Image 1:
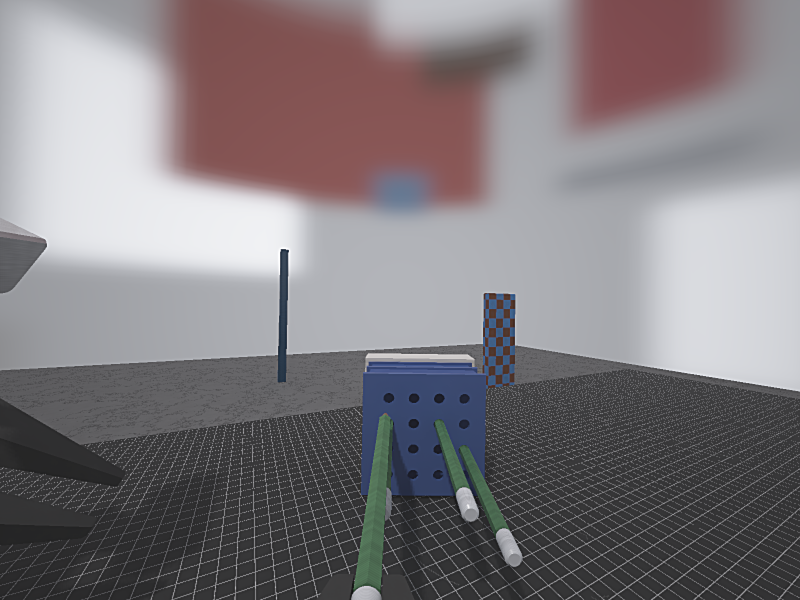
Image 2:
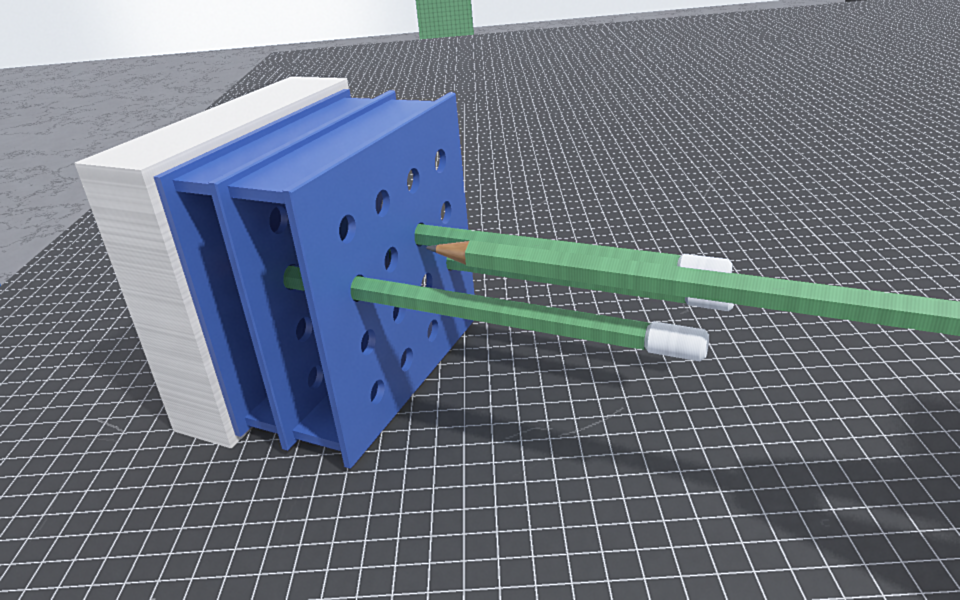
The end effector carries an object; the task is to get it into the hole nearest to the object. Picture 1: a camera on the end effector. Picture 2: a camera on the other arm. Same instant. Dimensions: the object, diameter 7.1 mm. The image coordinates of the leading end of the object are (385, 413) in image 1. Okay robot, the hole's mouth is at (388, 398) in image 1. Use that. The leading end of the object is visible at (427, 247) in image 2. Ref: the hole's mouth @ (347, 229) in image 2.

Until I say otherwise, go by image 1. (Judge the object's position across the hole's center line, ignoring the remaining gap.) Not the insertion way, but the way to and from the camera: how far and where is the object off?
1.7 mm too far from the camera
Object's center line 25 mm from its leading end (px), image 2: (522, 260)
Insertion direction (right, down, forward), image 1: [-0.01, 0.01, 1.00]
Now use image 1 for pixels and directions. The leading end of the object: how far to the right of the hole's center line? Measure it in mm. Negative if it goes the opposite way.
-1.1
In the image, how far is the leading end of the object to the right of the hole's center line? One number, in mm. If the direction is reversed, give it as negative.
-1.1
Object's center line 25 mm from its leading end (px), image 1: (384, 429)
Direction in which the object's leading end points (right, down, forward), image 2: [-0.90, -0.14, 0.40]
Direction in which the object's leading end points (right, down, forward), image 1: [-0.01, 0.01, 1.00]
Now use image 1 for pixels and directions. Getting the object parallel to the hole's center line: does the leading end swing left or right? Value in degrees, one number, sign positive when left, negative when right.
0
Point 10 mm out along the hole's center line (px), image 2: (380, 233)
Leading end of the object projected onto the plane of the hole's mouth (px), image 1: (386, 400)
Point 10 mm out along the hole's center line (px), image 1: (388, 403)
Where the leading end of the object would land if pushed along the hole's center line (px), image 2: (345, 236)
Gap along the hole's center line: 23.9 mm
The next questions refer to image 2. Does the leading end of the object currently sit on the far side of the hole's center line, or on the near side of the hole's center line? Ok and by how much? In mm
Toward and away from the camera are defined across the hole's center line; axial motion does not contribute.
0.3 mm to the near side
